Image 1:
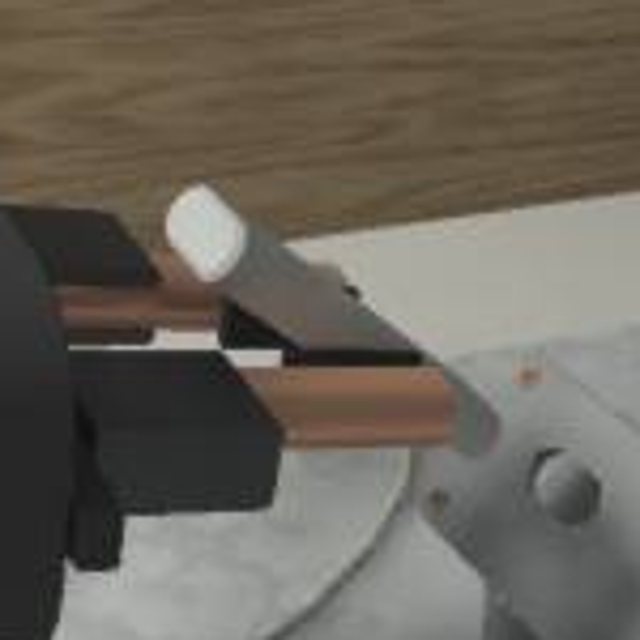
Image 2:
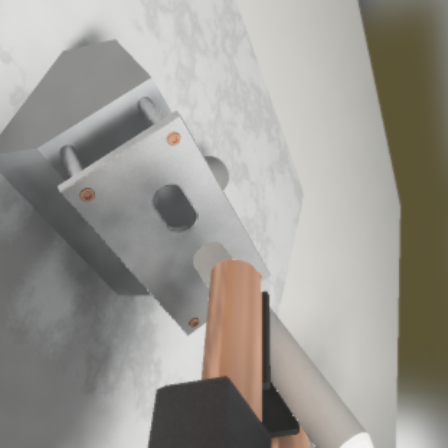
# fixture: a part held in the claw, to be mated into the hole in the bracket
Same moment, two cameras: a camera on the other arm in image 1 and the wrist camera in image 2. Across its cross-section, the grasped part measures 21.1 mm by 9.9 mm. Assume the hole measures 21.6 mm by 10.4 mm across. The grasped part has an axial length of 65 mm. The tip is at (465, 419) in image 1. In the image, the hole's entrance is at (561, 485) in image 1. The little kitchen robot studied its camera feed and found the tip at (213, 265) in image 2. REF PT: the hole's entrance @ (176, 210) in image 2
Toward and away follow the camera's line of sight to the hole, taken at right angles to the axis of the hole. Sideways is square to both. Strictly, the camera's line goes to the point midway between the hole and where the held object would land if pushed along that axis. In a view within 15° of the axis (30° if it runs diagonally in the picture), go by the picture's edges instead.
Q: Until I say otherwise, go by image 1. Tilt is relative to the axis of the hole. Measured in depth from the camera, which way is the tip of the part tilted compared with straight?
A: Away from the camera
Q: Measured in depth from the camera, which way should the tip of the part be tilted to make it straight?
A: Toward the camera
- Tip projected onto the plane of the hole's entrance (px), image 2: (176, 210)
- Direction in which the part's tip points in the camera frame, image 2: [-0.51, -0.49, 0.70]
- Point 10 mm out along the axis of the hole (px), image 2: (187, 227)
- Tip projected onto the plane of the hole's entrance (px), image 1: (562, 485)
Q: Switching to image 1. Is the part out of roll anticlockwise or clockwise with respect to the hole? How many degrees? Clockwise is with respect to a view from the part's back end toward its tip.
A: Clockwise, 2°
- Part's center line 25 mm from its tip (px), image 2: (256, 325)
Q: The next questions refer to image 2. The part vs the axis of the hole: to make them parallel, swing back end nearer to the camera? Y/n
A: Yes
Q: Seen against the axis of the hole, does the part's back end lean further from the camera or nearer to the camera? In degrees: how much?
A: Further, 2°
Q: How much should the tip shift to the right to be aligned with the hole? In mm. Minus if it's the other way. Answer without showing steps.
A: 0.0
